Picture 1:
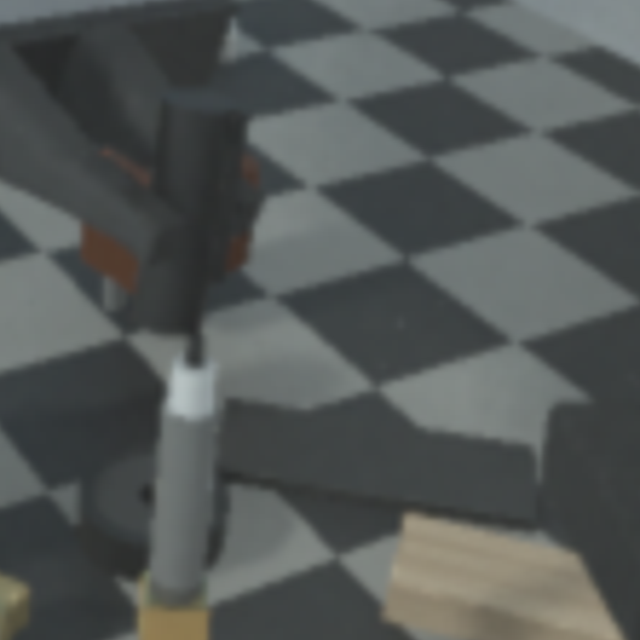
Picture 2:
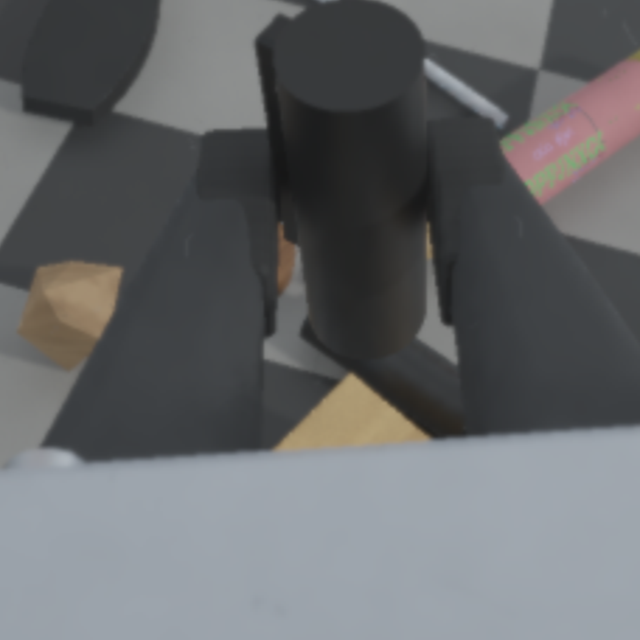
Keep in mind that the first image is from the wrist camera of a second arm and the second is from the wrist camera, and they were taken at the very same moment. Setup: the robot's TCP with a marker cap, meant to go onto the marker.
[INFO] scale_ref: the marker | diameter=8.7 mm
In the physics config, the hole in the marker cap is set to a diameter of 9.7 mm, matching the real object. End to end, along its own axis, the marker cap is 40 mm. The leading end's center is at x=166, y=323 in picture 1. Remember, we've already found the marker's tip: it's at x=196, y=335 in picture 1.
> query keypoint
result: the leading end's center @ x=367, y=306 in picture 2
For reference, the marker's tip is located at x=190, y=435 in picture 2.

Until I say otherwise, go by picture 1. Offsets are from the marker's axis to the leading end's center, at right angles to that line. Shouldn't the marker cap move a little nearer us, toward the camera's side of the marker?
No
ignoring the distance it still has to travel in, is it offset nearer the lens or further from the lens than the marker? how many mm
nearer the lens, 19 mm
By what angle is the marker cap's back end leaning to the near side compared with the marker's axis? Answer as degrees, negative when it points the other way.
-4
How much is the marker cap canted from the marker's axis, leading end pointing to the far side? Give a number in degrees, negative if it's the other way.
-4
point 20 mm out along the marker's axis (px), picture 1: x=204, y=237
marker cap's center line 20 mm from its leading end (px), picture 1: x=182, y=214
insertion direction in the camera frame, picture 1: [-0.05, 0.91, 0.41]
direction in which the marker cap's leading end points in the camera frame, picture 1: [-0.12, 0.93, 0.35]
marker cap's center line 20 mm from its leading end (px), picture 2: x=359, y=194
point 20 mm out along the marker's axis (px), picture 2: x=181, y=341
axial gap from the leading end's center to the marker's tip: 12 mm
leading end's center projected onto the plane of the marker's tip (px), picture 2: x=361, y=362
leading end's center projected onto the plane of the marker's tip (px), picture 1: x=162, y=384
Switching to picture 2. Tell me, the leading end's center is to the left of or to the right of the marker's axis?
right
